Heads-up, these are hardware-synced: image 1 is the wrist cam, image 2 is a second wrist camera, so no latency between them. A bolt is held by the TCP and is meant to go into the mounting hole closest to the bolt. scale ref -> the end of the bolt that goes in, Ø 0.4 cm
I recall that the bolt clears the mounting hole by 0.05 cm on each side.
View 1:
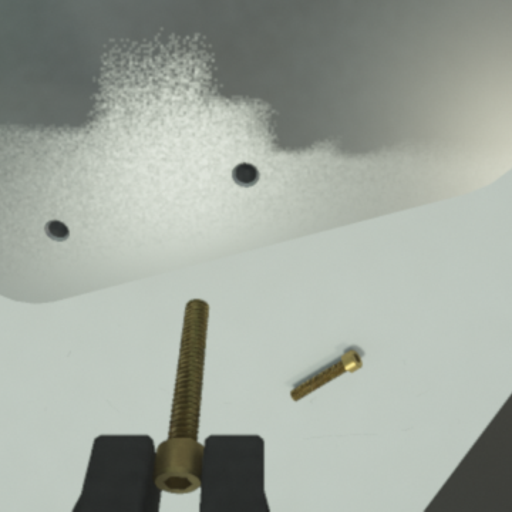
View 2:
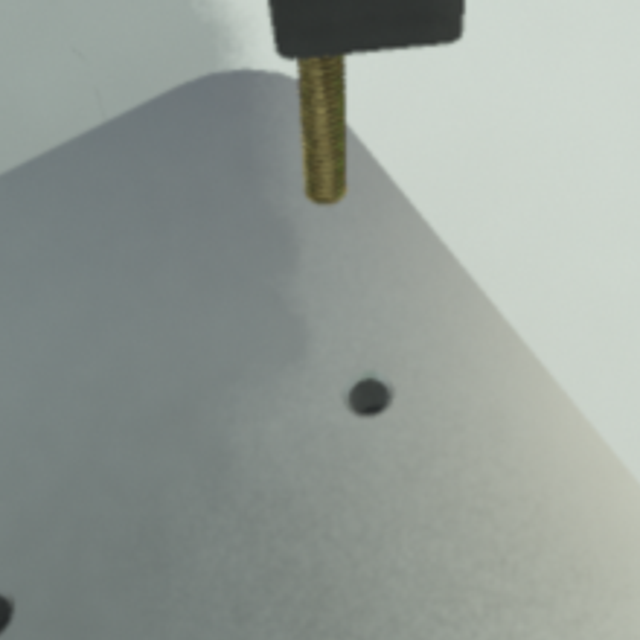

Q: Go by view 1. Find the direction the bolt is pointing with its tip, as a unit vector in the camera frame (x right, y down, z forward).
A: [0.00, -0.58, 0.82]
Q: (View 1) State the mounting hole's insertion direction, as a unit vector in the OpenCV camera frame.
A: [0.08, -0.45, 0.89]
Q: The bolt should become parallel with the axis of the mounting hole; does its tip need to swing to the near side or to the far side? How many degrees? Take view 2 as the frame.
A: 4° to the far side
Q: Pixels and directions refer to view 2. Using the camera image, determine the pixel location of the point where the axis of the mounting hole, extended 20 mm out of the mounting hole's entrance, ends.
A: (344, 305)
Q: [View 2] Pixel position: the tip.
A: (325, 191)
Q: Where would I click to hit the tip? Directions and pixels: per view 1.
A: (197, 306)
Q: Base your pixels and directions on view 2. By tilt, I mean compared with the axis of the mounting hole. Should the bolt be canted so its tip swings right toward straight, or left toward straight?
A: Right
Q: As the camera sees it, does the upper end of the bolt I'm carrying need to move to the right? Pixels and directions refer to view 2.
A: No
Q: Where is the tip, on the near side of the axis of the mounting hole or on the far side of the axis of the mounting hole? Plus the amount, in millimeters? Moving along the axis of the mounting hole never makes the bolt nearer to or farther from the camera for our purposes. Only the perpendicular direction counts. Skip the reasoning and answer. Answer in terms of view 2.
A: 3.4 mm to the near side
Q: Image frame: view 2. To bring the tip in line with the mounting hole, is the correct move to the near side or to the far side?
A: Far side
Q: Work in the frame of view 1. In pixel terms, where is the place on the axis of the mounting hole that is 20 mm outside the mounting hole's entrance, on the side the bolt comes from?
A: (235, 221)
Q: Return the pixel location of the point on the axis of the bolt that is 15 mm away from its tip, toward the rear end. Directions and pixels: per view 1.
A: (188, 391)
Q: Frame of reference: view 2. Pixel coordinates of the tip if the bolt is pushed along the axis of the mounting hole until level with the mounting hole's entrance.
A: (382, 416)
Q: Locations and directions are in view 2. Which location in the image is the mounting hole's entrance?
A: (368, 393)
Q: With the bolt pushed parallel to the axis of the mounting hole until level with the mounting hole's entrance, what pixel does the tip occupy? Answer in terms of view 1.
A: (231, 179)
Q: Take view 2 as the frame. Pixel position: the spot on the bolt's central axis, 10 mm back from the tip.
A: (322, 107)
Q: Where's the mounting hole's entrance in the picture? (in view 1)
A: (245, 175)
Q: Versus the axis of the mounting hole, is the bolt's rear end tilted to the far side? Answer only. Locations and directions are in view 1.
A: Yes
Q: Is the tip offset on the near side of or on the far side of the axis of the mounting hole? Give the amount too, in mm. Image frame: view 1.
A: 1.9 mm to the far side
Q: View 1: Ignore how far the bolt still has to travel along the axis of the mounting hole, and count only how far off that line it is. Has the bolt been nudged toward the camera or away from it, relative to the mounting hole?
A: Away from it
